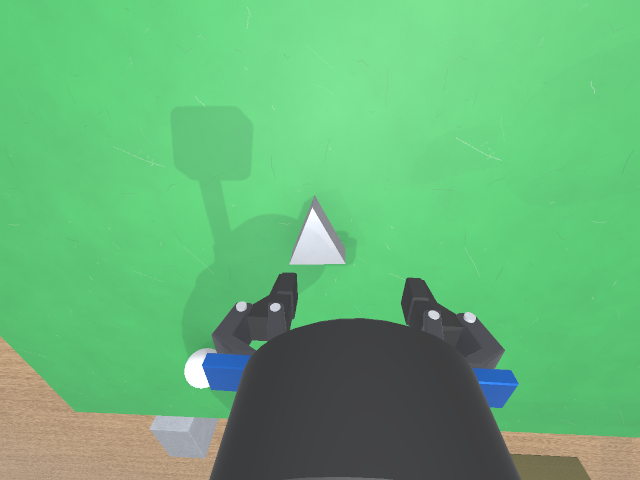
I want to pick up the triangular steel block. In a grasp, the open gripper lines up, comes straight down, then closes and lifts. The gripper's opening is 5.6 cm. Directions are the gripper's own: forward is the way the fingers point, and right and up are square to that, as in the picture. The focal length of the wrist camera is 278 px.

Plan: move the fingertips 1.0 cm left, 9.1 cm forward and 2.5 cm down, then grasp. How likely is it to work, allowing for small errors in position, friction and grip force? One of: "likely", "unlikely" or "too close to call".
unlikely

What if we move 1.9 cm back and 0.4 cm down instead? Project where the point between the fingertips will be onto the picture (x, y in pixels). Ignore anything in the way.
[350, 321]

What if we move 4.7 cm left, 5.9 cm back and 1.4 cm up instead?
[216, 370]

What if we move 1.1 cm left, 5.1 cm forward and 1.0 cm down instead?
[331, 249]

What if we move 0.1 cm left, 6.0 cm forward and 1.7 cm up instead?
[347, 209]

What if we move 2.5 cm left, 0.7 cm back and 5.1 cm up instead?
[297, 205]

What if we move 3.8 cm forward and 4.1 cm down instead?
[344, 295]

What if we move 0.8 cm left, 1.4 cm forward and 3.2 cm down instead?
[334, 310]

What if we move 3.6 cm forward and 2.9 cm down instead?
[345, 284]
